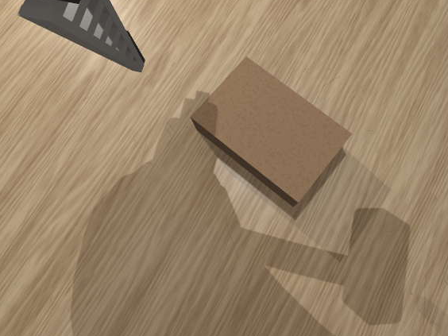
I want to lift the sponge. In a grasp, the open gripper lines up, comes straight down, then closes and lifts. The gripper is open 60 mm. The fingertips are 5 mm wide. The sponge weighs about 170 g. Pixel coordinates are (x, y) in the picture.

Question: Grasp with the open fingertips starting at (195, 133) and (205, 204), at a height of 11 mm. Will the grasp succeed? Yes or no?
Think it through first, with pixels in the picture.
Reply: Way in: a finger hits the sponge at (193, 119).
Answer: No
